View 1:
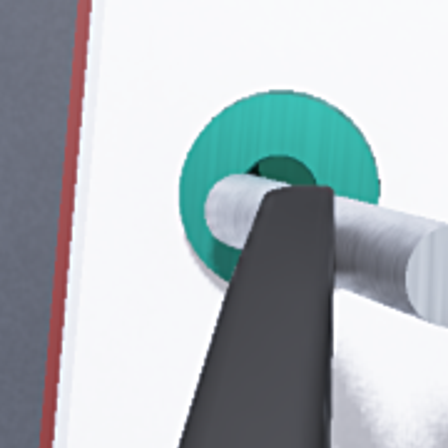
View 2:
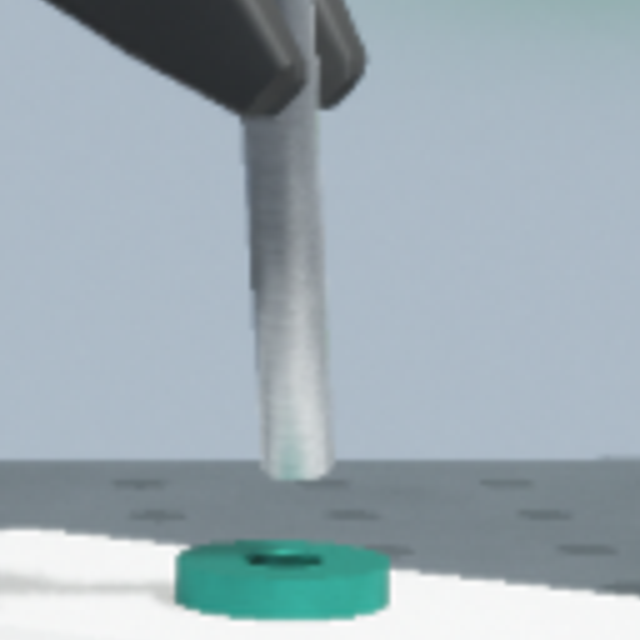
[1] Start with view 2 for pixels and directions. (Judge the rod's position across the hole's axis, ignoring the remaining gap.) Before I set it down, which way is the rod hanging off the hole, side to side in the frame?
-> Right
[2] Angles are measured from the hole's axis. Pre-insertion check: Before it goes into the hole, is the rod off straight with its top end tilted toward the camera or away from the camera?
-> Its top end is tilted 21° toward the camera.
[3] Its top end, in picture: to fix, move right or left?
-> right
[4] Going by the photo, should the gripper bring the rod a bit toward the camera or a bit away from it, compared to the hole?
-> A bit toward the camera, 2.5 mm.
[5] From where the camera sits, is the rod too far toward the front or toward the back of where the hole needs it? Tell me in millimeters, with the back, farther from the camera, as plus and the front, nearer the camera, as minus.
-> +2.5 mm
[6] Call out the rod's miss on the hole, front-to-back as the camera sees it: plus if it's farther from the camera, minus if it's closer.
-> +2.5 mm
